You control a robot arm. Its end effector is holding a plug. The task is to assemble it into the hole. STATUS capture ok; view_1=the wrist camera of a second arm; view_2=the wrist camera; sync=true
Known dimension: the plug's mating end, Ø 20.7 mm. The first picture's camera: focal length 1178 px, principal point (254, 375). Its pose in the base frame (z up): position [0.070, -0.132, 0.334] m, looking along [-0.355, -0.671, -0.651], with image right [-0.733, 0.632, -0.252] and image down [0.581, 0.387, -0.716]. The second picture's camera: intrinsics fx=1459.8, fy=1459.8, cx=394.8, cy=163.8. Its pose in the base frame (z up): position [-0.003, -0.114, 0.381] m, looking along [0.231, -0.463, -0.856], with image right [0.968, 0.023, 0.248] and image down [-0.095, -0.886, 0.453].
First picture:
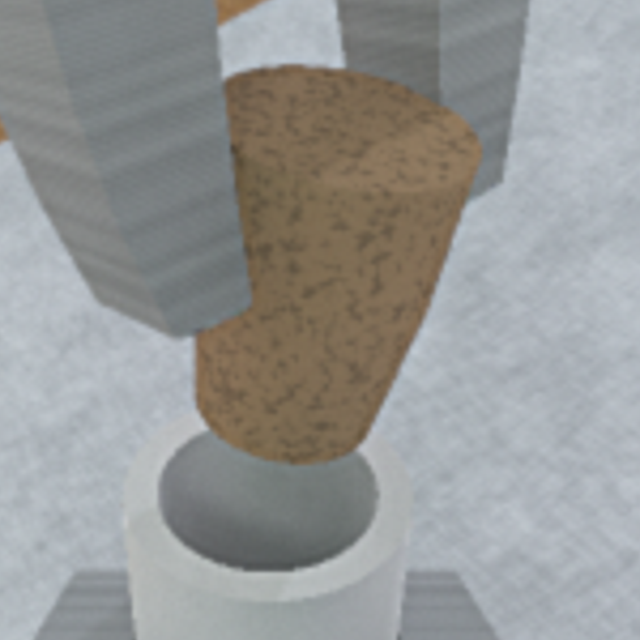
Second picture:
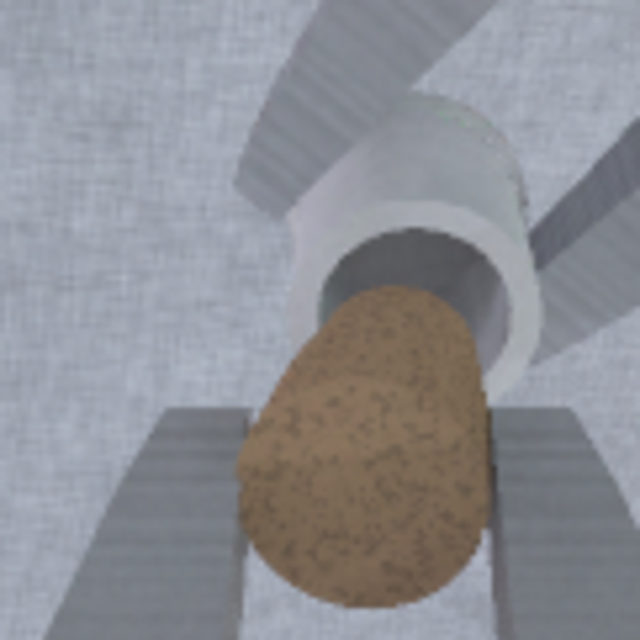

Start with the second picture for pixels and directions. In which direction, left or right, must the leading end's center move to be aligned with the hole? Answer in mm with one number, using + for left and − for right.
-1.9
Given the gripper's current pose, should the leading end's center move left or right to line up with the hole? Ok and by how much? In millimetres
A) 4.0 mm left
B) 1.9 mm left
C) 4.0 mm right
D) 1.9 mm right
D
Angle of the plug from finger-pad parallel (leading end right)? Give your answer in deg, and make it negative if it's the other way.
7
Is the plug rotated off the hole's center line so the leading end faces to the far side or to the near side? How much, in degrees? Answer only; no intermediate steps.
5° to the far side
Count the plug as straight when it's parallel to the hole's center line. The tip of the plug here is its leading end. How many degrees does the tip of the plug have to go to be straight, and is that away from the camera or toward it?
5°, toward the camera
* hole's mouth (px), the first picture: (267, 489)
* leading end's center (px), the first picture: (284, 404)
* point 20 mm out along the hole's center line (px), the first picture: (270, 322)
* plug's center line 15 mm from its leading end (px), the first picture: (313, 267)
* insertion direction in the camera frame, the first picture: [0.00, 0.78, 0.62]
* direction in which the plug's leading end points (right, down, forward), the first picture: [-0.15, 0.79, 0.60]
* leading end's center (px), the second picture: (398, 360)
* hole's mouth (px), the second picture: (414, 317)
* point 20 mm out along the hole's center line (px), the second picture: (419, 411)
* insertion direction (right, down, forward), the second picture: [-0.01, -0.36, 0.93]
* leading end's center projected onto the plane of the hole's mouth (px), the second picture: (396, 318)
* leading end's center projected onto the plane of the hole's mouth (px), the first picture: (282, 479)
